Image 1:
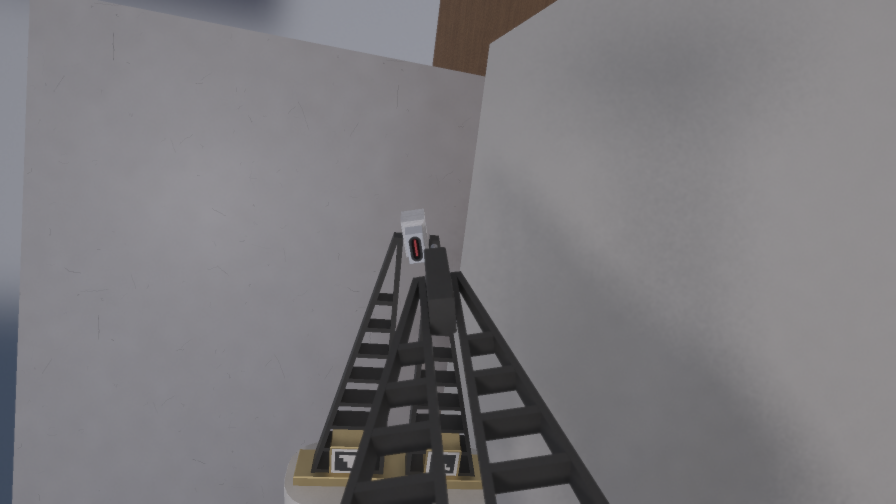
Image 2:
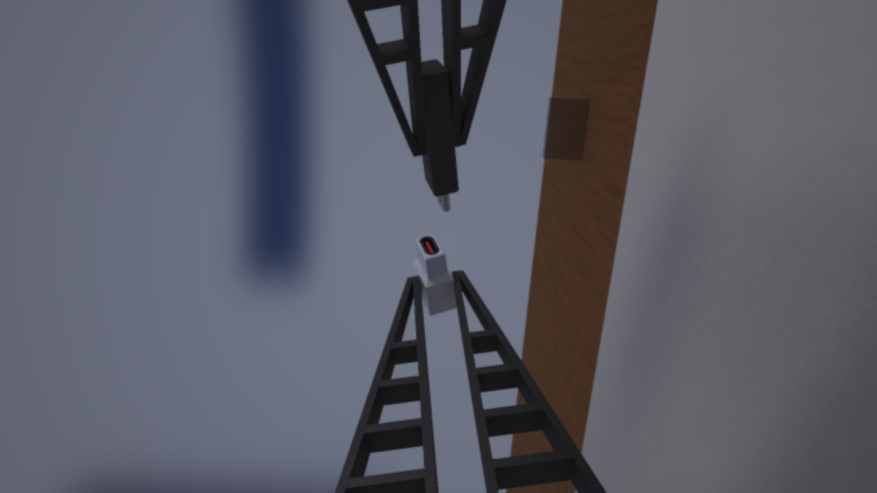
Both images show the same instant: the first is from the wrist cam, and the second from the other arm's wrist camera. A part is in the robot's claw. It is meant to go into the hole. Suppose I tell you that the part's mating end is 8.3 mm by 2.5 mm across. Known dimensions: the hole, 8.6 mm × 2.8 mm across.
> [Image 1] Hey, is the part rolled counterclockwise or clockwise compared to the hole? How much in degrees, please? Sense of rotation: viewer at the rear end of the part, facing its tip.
Clockwise, 3°

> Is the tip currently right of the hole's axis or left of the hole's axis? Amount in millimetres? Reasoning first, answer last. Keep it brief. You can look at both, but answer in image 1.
Tip at (434, 254), hole at (416, 249)
Gap along the axis ≈ 11.6 mm
Pushed straight in, it lands at (433, 241)
Its miss has a component of 17.8 px right
Scale that way ≈ 2.65 px/mm
Offset = 17.8 / 2.65 = 6.7 mm
Answer: Right, 6.7 mm

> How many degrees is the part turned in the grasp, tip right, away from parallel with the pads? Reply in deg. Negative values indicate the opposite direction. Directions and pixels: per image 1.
0

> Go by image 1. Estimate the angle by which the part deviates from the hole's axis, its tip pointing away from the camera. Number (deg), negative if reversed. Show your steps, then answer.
If it were straight, the part would be seen about 25° from end-on
It's seen about 25° from end-on
Its rear end leans 25 - 25 = 0°
Answer: 0

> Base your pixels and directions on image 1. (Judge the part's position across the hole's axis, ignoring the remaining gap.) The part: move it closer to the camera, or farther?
Farther

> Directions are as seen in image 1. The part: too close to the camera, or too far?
Too close
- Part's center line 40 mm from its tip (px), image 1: (442, 312)
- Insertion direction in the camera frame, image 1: [-0.07, -0.42, 0.91]
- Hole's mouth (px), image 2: (429, 245)
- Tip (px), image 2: (444, 205)
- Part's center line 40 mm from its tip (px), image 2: (429, 76)
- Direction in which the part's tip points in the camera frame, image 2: [0.10, 0.80, 0.59]
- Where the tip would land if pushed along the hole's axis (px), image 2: (447, 236)
